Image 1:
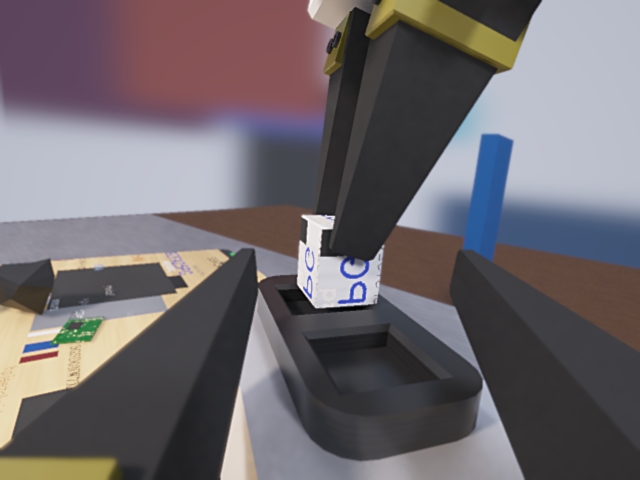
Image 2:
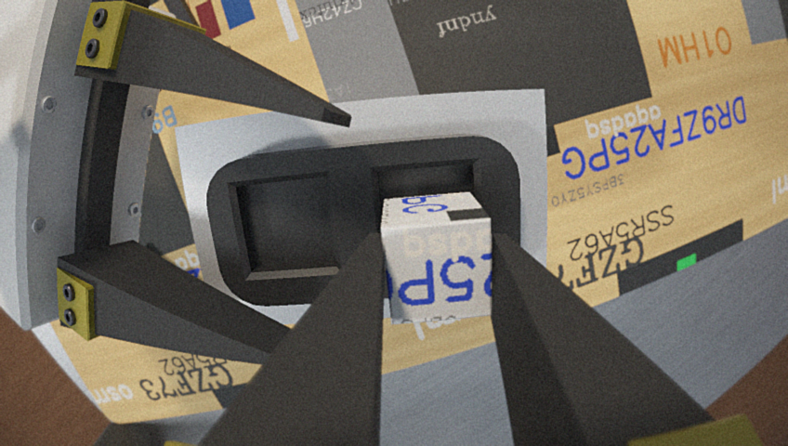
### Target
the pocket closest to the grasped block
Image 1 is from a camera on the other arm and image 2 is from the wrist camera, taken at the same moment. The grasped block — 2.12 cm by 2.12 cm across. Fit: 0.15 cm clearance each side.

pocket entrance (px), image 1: (320, 296)
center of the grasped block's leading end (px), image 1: (334, 294)
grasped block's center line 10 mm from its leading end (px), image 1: (337, 267)
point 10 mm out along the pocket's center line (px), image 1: (322, 267)
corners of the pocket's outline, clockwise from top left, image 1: (278, 285), (339, 282), (368, 307), (295, 313)
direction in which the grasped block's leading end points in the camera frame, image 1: [-0.07, 0.97, 0.22]
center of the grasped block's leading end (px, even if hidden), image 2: (429, 235)
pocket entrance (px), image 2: (429, 215)
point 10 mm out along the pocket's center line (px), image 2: (433, 226)
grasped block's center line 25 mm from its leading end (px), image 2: (439, 273)
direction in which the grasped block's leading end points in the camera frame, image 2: [0.00, -0.27, 0.96]
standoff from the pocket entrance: 0.3 mm
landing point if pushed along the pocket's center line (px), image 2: (429, 235)
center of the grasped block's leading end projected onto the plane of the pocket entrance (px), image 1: (334, 295)
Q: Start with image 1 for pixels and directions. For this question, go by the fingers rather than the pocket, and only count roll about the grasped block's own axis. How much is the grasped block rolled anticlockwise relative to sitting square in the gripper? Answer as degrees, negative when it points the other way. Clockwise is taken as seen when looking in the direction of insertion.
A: 5
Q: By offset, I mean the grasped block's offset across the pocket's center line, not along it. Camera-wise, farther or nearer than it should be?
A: Farther
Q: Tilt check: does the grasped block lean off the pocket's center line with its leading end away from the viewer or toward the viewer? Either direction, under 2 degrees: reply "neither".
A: neither
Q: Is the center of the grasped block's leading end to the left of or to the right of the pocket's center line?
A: right
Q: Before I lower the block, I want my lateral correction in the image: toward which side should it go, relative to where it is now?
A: The left.
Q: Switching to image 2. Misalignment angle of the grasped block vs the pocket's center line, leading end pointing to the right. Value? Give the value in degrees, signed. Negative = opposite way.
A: 1
